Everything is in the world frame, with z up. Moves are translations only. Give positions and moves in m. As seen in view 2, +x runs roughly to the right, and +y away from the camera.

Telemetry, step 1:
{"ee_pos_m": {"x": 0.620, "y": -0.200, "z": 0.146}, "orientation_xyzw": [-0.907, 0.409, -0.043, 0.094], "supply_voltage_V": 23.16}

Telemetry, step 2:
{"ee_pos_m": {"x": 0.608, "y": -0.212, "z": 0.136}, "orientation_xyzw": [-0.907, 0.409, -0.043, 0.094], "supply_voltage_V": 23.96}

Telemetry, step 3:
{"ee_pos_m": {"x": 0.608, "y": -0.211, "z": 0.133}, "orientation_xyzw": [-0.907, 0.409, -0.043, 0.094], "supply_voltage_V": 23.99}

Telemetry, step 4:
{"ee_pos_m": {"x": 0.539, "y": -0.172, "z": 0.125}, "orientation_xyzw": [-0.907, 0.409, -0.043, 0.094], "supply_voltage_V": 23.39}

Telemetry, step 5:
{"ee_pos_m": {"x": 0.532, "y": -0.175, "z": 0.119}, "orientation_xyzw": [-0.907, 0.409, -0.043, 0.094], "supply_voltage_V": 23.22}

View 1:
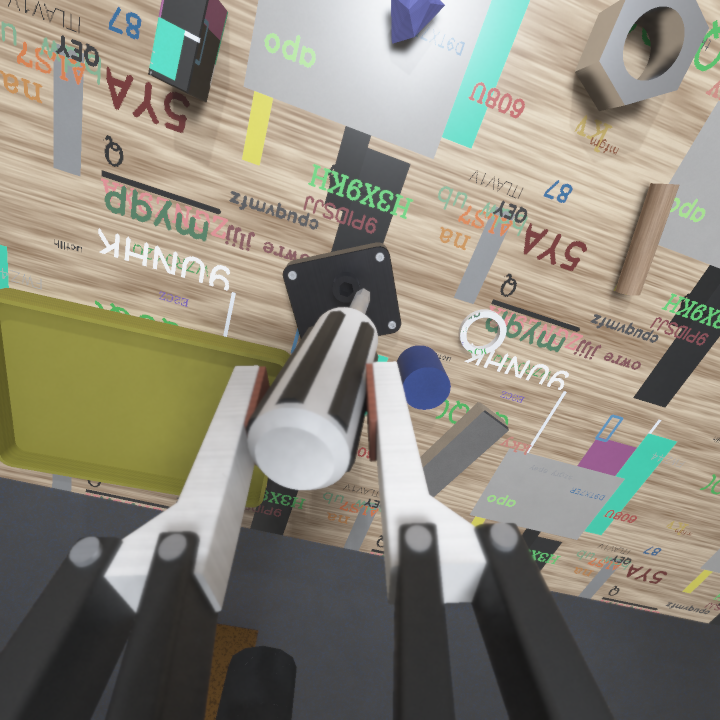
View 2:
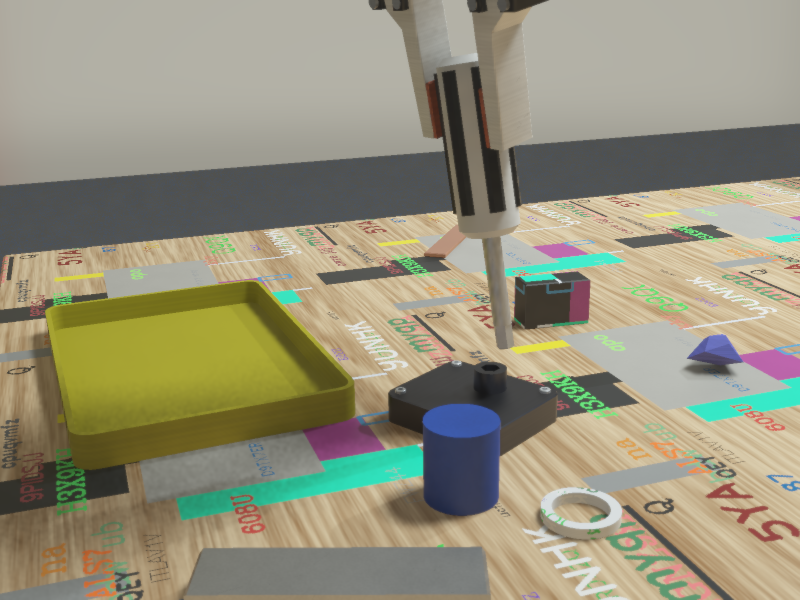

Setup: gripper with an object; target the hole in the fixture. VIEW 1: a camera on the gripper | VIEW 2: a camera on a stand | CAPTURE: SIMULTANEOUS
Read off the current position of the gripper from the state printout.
{"x": 0.532, "y": -0.175, "z": 0.119}
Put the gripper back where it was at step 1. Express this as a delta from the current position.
{"x": 0.088, "y": -0.025, "z": 0.027}
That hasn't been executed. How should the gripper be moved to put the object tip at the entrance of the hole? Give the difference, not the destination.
{"x": -0.006, "y": 0.006, "z": -0.012}
